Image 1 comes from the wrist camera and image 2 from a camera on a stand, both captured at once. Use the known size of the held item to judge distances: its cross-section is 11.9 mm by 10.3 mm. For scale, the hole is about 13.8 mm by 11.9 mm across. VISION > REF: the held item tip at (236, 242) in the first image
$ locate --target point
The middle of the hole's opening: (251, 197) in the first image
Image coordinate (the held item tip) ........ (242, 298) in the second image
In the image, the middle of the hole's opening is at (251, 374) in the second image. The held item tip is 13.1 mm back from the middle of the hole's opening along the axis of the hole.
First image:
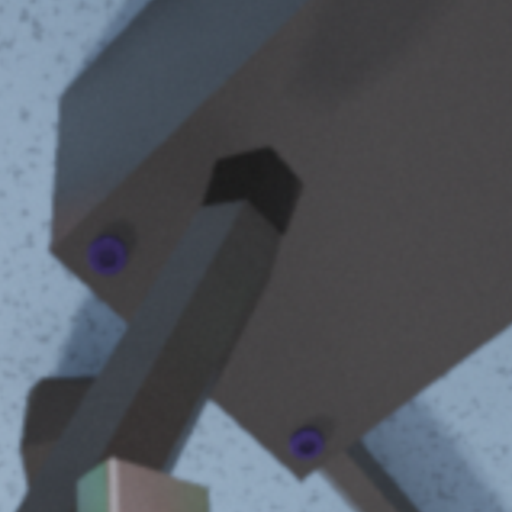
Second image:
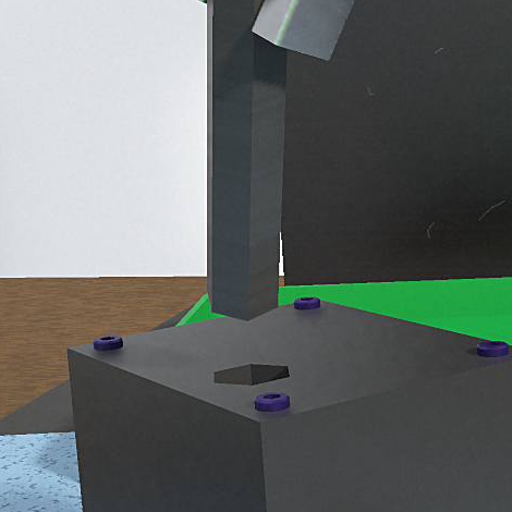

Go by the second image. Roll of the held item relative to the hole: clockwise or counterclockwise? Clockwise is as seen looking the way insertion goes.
counterclockwise
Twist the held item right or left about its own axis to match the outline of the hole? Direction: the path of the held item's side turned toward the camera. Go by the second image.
left
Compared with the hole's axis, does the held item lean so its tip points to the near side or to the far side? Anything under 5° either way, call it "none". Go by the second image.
far side
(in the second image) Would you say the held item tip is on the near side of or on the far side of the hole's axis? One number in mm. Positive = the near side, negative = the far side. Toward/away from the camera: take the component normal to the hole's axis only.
3
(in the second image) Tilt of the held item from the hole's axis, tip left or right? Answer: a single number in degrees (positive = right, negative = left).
-4
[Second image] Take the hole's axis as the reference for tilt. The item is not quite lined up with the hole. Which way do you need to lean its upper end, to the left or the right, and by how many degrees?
To the left, 4°
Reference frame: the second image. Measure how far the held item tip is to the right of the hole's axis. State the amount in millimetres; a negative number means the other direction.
-1
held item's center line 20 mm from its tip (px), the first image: (179, 343)
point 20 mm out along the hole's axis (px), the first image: (271, 265)
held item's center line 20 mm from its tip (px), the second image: (244, 188)
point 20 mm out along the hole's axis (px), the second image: (242, 250)
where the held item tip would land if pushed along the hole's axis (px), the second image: (248, 379)
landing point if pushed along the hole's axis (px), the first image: (225, 199)
